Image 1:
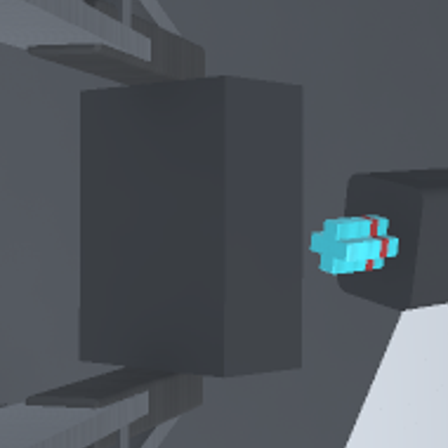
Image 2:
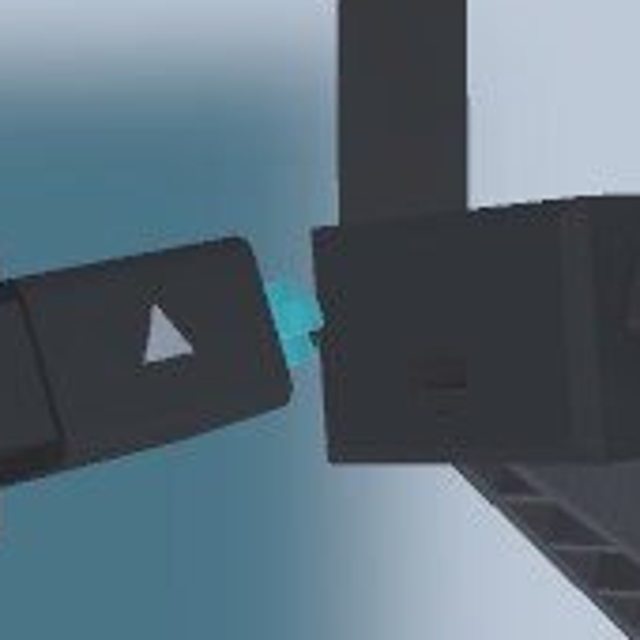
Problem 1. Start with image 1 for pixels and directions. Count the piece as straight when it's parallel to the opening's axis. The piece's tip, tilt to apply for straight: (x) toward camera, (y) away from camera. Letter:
x
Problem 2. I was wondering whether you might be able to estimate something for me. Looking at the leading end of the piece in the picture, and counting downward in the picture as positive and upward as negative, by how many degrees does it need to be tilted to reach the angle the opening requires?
-4.1°
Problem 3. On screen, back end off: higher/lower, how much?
Higher, 4.1°
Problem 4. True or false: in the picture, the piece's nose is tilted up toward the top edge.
False
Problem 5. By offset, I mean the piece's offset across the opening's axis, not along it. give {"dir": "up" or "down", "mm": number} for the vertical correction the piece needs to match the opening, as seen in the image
{"dir": "up", "mm": 3.3}
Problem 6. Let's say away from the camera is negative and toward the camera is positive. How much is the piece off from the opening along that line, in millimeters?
-6.4 mm
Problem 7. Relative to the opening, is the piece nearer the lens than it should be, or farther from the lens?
Farther
